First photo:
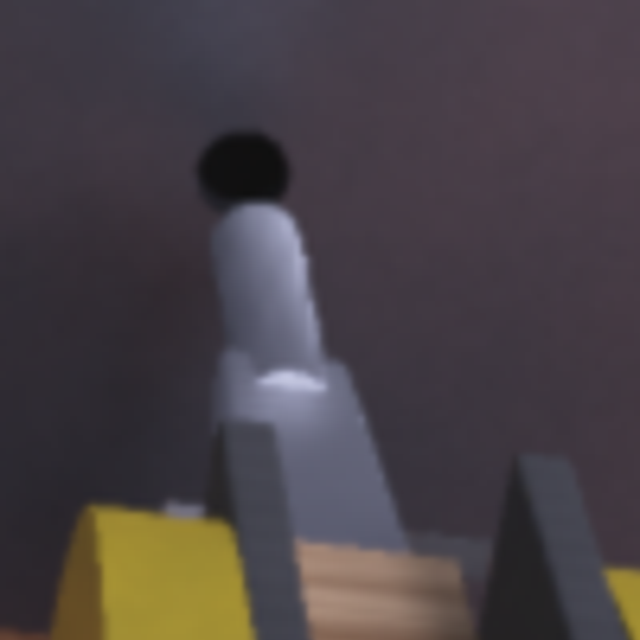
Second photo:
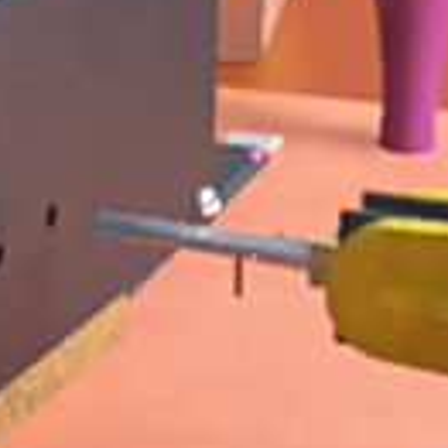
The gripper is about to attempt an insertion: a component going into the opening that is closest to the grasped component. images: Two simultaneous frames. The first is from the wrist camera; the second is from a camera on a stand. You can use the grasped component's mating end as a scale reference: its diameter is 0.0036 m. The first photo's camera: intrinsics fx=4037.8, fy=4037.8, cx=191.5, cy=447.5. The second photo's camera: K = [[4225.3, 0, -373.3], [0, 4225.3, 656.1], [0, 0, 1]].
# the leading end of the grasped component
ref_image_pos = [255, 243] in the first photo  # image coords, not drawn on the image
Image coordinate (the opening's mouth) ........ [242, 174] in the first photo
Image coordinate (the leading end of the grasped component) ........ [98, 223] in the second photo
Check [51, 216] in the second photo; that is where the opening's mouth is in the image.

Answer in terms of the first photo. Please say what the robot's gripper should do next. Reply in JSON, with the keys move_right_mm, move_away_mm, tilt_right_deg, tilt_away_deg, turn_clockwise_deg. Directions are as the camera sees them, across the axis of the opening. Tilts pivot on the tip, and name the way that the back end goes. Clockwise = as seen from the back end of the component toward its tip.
{"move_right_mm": 0.0, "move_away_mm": 0.0, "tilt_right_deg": 0, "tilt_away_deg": 0, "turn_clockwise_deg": 0}
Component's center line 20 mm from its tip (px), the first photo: [290, 443]
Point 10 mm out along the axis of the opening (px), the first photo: [258, 260]
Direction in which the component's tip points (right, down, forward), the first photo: [-0.05, -0.41, 0.91]
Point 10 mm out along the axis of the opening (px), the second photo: [109, 225]
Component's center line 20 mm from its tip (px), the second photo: [217, 241]
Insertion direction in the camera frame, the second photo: [-0.87, -0.19, 0.46]
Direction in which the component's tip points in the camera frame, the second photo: [-0.87, -0.19, 0.46]
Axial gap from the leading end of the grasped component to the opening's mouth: 8 mm
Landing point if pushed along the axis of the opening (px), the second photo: [51, 216]
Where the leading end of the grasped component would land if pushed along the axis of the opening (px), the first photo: [242, 174]
